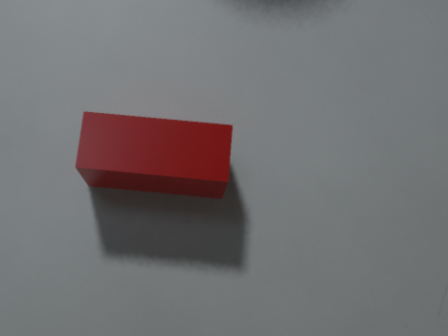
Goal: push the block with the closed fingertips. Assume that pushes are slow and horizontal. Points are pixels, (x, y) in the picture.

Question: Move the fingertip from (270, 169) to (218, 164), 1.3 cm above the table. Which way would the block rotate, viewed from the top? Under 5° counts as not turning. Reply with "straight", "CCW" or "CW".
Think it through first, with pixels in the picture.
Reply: In the picture, it goes mostly left.
The center of mass is at (156, 157).
The push's line passes through the center of mass.
Pushing left, through the center of mass, slides it with almost no turn.
Answer: straight
